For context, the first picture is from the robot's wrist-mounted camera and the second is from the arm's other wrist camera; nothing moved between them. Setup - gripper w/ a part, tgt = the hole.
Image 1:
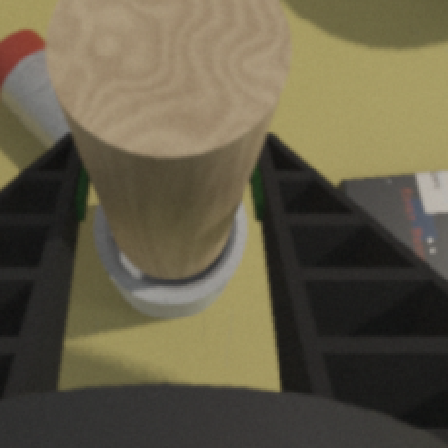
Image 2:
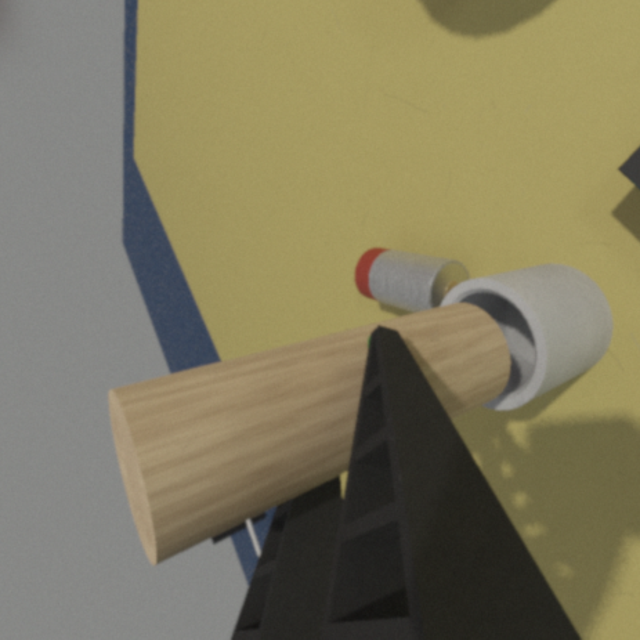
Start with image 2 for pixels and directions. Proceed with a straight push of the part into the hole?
Yes. It's lined up and straight, so push it straight in.
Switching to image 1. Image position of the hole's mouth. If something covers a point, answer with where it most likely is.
(171, 224)
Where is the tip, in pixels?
(170, 218)
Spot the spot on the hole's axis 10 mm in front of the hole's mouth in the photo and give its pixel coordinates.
(170, 215)
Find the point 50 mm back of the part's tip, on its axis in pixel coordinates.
(170, 152)
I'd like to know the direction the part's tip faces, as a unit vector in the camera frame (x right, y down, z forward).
[0.00, 0.39, 0.92]
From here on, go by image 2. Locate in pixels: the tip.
(465, 353)
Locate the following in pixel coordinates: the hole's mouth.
(484, 344)
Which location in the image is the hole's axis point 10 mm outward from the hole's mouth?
(463, 352)
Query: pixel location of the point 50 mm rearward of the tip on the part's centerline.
(326, 403)
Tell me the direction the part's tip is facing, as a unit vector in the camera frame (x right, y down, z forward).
[0.78, -0.17, 0.61]
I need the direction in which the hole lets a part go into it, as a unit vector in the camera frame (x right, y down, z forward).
[0.78, -0.17, 0.61]
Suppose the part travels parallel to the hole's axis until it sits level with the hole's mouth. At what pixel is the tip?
(485, 346)
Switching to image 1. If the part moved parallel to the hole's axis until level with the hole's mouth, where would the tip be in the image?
(171, 226)
